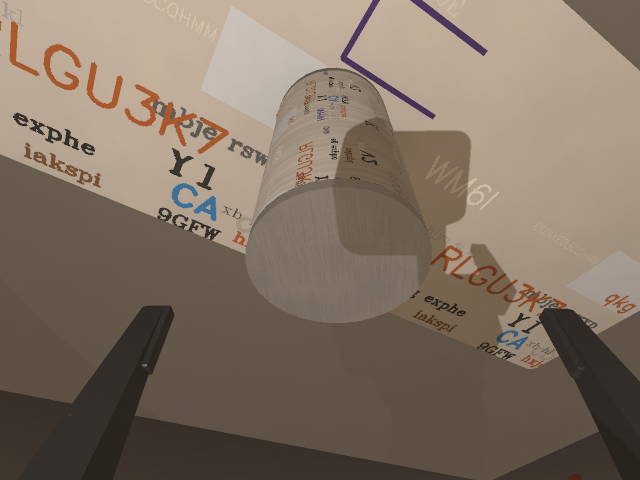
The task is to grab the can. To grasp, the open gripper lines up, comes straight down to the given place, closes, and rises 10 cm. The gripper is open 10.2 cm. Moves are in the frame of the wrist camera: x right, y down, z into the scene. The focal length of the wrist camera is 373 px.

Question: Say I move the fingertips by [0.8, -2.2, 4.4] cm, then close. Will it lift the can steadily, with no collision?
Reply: Yes.

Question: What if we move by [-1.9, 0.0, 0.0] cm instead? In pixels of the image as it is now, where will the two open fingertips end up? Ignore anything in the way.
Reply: [105, 309] and [472, 312]

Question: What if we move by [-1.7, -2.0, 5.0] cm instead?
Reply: [180, 239] and [428, 240]

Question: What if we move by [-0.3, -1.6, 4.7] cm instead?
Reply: [211, 248] and [463, 250]

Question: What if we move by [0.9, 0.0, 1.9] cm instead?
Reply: [221, 298] and [532, 301]
